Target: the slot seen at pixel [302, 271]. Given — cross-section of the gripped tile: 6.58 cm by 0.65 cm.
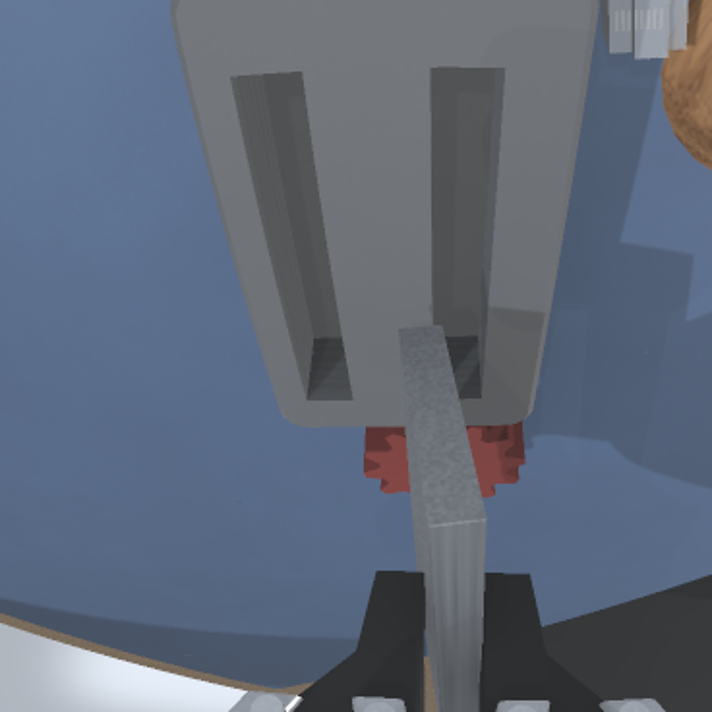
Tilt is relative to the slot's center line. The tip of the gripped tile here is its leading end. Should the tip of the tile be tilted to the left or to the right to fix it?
The tip should be tilted to the right.

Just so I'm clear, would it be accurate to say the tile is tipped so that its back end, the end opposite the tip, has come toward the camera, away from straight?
Yes

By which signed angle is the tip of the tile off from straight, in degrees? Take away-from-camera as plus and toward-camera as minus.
+15°

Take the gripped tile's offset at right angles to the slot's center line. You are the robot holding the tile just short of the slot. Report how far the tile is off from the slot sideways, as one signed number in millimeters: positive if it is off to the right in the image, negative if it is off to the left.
+22.3 mm

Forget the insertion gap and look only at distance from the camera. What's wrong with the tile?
Too far from the camera.

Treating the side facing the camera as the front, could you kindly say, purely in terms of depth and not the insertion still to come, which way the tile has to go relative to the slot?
Toward the front

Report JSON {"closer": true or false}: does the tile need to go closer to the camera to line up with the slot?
{"closer": true}
